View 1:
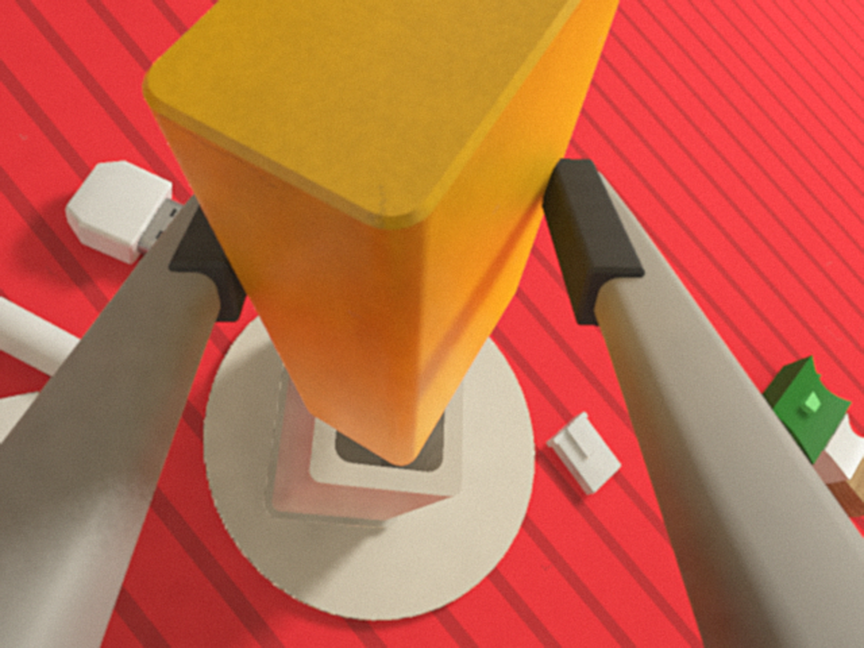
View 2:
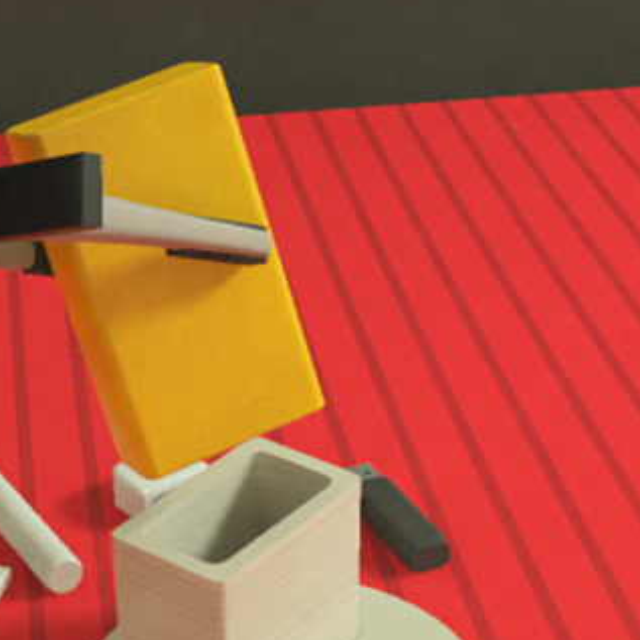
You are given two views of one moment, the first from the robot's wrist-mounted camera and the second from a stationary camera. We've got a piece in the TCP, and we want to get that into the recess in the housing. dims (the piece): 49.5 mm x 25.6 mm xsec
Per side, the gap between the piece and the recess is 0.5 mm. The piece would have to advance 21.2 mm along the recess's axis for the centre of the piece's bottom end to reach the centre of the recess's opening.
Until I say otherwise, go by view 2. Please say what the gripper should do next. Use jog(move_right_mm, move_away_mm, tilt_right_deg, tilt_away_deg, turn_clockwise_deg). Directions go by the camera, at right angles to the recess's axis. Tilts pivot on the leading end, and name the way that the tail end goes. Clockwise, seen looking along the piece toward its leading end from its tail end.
jog(3.6, 0.2, 16, -12, -28)
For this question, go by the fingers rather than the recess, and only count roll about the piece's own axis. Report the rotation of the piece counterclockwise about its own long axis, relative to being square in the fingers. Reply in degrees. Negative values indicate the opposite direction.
-30.7
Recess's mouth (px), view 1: [396, 364]
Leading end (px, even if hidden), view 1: [416, 341]
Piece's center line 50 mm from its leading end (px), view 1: [421, 209]
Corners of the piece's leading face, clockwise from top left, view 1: [425, 232], [518, 281], [405, 468], [303, 406]
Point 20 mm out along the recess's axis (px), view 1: [426, 335]
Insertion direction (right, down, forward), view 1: [-0.38, 0.37, 0.85]
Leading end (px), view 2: [222, 434]
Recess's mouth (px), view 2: [238, 505]
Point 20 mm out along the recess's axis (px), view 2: [237, 438]
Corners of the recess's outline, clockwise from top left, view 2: [135, 531], [257, 448], [338, 479], [217, 568]
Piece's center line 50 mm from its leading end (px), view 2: [160, 247]
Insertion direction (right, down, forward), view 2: [0.04, 0.85, 0.53]
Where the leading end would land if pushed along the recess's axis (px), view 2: [224, 505]
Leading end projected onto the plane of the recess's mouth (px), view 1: [384, 372]
